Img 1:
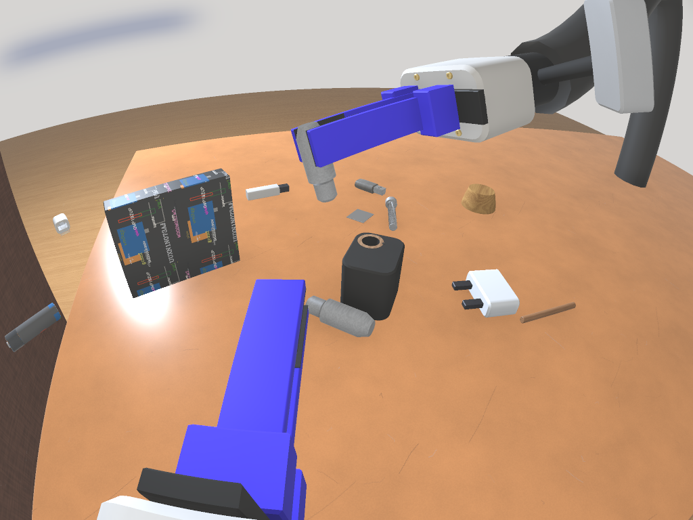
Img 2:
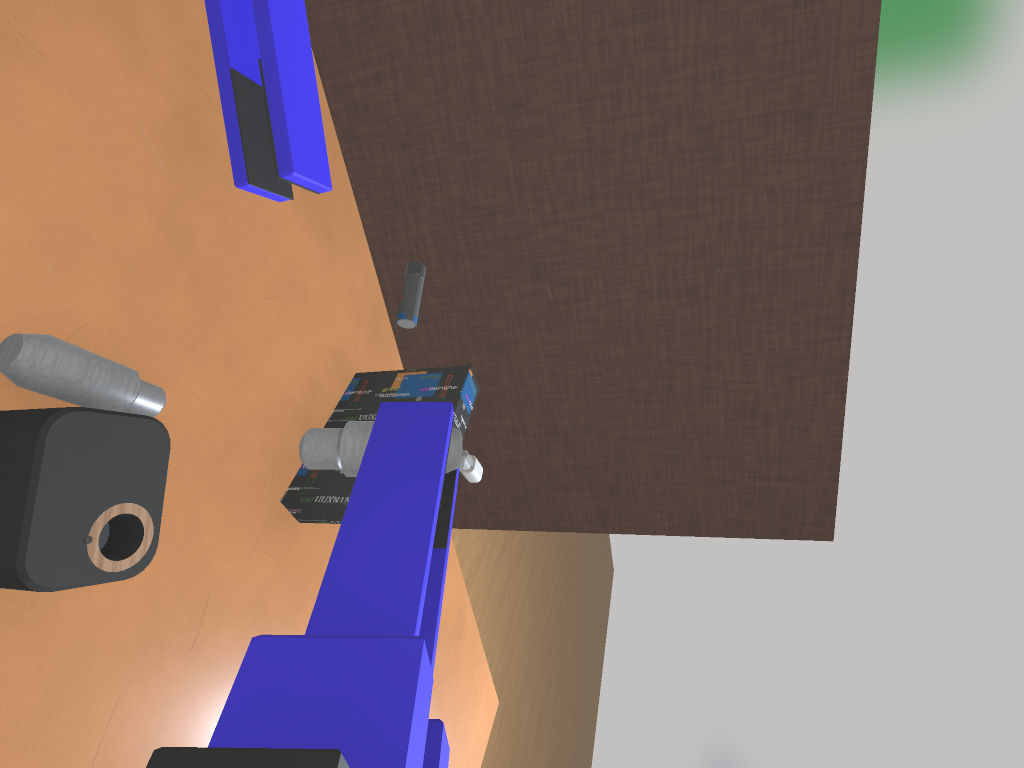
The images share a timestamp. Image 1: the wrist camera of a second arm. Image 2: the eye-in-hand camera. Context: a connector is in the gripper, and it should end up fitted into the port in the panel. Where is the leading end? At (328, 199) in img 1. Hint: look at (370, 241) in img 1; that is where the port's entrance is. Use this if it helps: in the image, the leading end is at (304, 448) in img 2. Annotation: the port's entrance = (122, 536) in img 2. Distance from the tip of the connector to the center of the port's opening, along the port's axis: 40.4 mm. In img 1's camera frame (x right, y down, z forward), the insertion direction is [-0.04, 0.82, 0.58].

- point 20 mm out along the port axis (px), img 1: (373, 216)
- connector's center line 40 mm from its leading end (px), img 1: (311, 137)
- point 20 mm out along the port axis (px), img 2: (176, 539)
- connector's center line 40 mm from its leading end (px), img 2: (433, 448)
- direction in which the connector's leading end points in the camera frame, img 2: [-1.00, 0.00, 0.02]
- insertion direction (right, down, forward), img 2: [-0.95, 0.05, 0.30]
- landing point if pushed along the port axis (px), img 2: (203, 450)
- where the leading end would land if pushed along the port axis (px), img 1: (327, 253)
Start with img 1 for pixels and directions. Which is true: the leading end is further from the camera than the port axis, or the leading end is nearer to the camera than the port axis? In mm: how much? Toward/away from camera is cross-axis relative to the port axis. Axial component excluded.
nearer, 18.5 mm
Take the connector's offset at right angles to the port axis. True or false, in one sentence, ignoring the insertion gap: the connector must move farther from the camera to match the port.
True, it must move farther from the camera.
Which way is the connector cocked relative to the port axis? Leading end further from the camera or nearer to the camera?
nearer
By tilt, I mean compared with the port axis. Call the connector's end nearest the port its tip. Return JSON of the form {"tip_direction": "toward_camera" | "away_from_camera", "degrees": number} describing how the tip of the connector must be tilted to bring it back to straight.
{"tip_direction": "away_from_camera", "degrees": 4}
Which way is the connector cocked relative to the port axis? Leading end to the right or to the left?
right
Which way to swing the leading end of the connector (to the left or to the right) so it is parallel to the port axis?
left
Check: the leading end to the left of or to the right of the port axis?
left
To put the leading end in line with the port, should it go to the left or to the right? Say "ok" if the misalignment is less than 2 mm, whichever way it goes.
right
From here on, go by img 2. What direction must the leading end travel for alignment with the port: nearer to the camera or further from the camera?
nearer
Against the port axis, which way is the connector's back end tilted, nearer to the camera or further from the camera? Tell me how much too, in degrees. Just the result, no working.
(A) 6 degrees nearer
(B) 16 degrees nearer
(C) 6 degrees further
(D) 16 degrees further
D
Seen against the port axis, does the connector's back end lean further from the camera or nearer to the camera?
further
